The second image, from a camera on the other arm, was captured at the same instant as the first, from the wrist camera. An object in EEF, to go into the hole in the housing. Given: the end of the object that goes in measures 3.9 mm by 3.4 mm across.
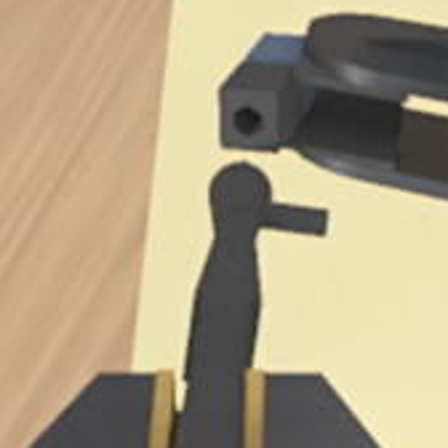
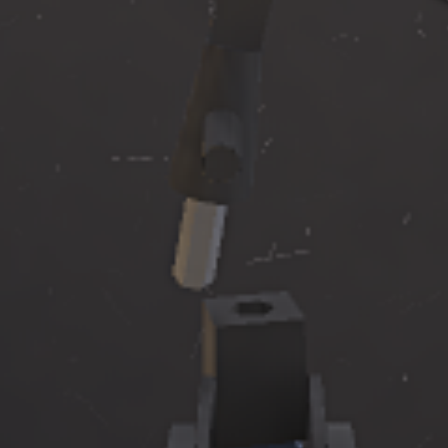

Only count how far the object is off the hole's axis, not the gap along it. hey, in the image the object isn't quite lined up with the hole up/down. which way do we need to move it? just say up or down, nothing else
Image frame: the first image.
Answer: up

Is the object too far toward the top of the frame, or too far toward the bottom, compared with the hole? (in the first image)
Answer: Too far toward the bottom

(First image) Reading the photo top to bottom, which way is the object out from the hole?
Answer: Toward the bottom

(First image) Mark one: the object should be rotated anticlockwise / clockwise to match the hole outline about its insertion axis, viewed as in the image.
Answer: anticlockwise

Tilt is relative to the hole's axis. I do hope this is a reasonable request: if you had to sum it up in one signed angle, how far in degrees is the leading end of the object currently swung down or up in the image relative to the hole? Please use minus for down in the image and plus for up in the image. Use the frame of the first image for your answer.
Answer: -9°

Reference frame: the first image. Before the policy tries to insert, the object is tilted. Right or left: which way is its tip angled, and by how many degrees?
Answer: Left, 14 degrees

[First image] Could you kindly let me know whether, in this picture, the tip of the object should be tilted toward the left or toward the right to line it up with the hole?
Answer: The tip should be tilted toward the right.
